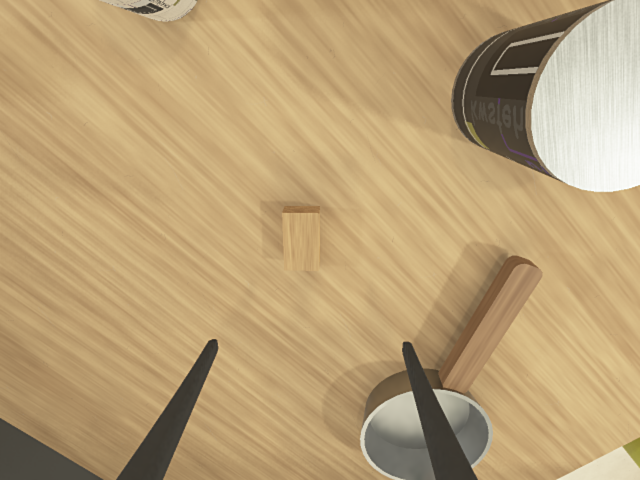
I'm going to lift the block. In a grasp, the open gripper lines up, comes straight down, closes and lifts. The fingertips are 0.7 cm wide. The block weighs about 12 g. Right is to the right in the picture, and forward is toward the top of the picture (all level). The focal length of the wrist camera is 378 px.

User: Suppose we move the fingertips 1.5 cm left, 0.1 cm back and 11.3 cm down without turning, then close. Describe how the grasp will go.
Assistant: The fingers miss it, and close on air.

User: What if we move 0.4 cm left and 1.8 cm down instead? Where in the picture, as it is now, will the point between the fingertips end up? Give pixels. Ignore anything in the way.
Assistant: (304, 321)

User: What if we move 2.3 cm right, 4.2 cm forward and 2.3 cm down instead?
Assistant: (361, 241)
